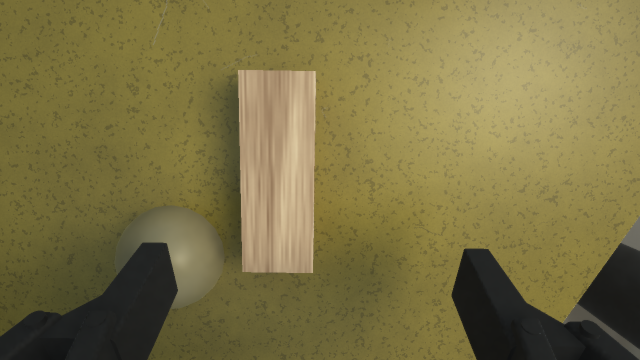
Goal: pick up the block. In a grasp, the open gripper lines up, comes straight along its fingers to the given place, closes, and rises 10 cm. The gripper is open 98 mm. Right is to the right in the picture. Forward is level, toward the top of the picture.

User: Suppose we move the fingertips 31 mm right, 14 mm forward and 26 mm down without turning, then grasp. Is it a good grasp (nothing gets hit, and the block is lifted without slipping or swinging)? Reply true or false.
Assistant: false

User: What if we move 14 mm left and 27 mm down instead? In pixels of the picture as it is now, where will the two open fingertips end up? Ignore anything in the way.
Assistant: [164, 241] and [401, 246]
